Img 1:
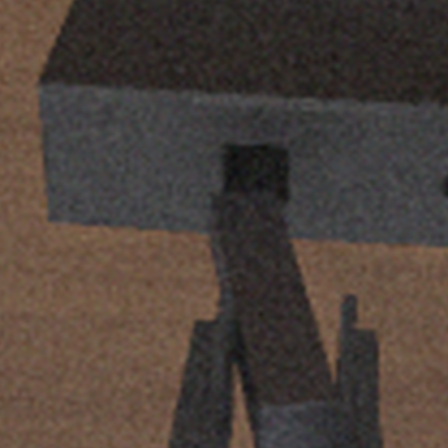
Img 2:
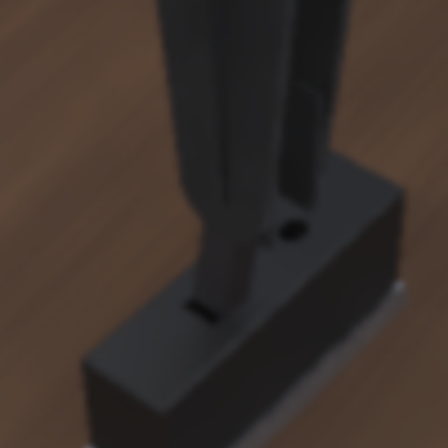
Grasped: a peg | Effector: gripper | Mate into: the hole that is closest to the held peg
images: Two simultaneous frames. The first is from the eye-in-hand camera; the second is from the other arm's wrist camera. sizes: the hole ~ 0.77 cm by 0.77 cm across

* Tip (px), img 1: (242, 217)
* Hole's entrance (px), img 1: (255, 175)
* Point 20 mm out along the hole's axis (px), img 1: (240, 286)
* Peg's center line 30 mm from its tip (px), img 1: (289, 399)
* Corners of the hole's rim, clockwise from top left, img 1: (222, 145), (290, 149), (288, 203), (222, 199)
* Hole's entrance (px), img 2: (211, 303)
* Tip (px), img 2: (220, 299)
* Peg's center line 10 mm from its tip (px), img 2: (227, 254)
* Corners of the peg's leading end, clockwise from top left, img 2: (191, 298), (217, 282), (248, 301), (223, 317)
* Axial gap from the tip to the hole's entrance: 4 mm
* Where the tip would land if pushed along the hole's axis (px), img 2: (220, 314)
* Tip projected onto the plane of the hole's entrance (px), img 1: (245, 196)

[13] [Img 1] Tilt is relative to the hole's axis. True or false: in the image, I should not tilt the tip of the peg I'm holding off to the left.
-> True

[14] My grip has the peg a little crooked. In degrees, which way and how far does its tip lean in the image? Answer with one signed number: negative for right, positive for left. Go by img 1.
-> 13.3°

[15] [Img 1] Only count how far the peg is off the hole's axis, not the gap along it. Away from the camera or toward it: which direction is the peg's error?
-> Away from the camera.

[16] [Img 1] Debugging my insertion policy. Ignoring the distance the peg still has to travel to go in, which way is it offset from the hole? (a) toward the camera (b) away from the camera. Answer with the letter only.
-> b

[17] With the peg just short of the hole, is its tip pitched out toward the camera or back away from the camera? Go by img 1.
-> Back away from the camera

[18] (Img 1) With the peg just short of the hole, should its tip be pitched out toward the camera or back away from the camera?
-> Out toward the camera

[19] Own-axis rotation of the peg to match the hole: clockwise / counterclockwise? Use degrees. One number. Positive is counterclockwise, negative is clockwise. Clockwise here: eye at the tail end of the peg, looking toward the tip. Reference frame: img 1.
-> 0.0

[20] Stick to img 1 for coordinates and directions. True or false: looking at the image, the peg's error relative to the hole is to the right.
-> False
